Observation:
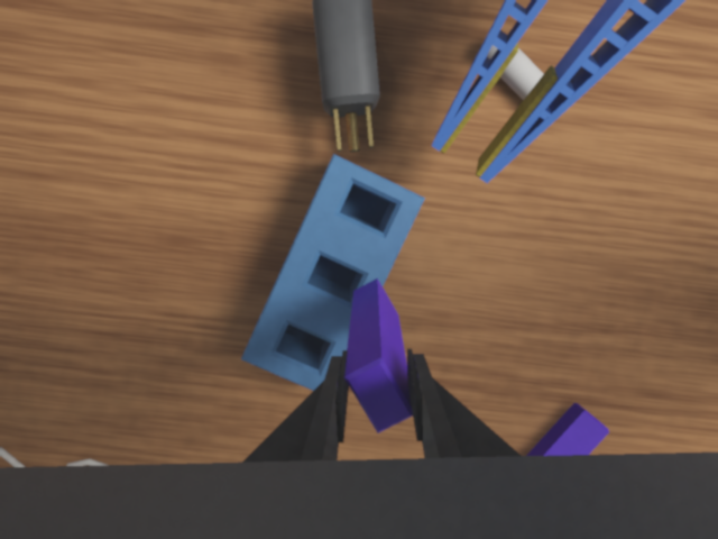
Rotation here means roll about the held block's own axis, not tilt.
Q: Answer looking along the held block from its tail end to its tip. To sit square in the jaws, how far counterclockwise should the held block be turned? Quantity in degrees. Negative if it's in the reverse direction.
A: -27

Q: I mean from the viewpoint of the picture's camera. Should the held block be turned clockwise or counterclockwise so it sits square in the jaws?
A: clockwise

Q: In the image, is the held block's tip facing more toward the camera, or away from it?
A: away

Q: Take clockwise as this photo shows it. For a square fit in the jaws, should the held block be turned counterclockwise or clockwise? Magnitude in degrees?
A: 27 degrees clockwise

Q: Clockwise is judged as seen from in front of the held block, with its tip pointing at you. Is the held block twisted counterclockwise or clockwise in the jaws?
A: clockwise
